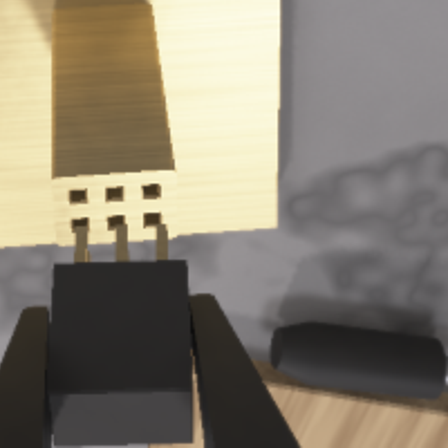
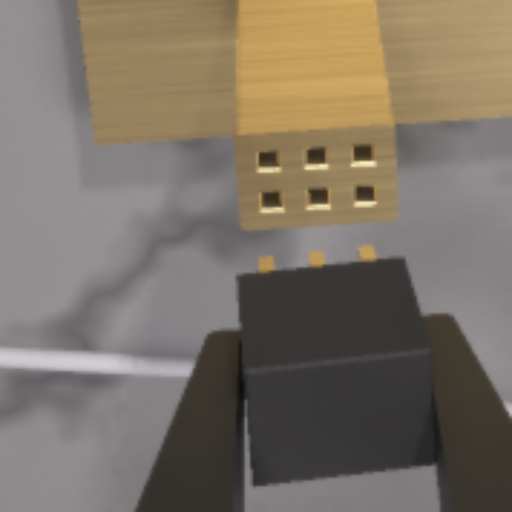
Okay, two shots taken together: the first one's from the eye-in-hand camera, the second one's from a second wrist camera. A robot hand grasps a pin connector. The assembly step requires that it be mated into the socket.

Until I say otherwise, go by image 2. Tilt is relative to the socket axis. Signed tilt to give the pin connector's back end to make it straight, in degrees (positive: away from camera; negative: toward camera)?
+10°
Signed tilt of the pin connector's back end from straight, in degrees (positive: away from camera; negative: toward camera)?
-10°
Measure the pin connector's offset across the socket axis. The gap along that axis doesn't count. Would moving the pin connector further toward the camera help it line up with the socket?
Yes
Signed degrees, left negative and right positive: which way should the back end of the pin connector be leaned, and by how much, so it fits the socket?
-3°
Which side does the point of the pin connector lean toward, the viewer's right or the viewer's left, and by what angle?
The viewer's left, 3°
